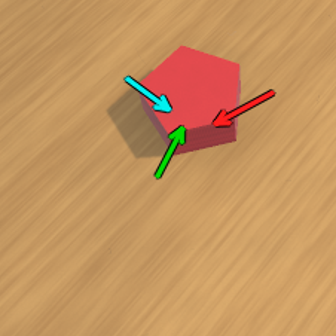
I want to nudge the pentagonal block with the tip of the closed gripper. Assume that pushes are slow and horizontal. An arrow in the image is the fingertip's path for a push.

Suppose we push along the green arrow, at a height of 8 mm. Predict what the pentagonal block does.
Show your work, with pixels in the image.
The push goes from (157, 175) to (182, 128).
In the image, it goes mostly up.
The center of mass is at (194, 100).
The push's line passes through the center of mass.
Pushing up, through the center of mass, slides it with almost no turn.
Answer: It slides along with almost no turn.
